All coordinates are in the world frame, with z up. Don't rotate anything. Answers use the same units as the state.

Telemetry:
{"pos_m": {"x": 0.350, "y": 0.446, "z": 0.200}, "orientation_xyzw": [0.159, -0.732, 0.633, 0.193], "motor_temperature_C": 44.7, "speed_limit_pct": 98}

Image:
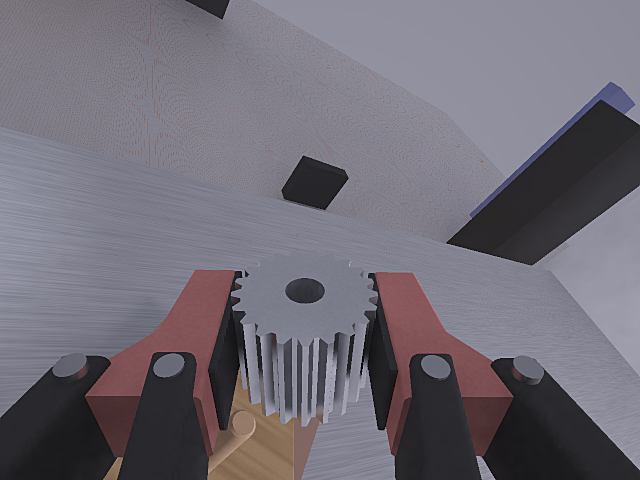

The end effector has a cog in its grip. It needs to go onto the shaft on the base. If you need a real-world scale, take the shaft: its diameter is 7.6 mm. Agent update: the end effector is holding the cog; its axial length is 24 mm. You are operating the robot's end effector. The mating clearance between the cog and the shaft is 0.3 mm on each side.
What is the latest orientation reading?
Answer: [0.159, -0.732, 0.633, 0.193]
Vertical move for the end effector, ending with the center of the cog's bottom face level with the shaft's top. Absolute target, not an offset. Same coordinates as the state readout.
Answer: {"x": 0.350, "y": 0.446, "z": 0.173}
